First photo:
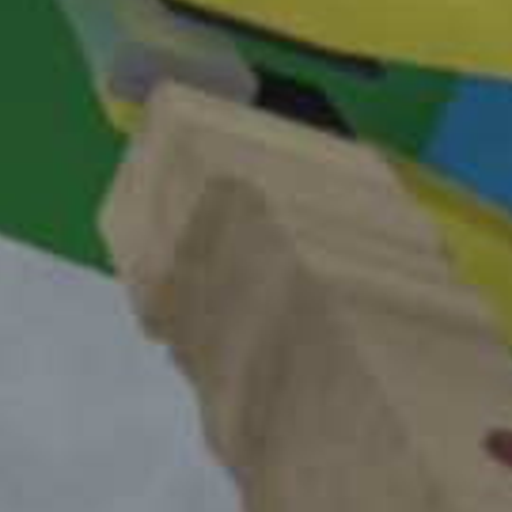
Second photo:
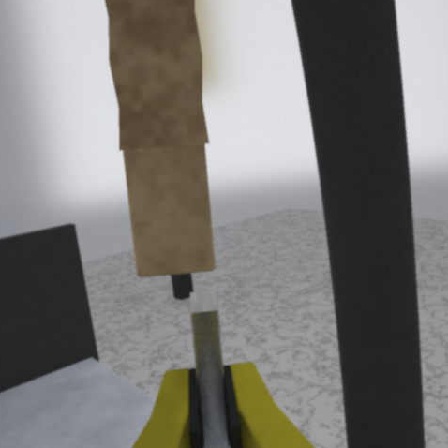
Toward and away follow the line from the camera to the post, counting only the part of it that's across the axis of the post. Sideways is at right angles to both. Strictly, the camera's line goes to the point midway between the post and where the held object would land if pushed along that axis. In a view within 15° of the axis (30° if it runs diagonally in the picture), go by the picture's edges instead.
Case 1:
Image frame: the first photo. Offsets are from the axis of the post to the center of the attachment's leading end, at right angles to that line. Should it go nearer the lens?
Yes
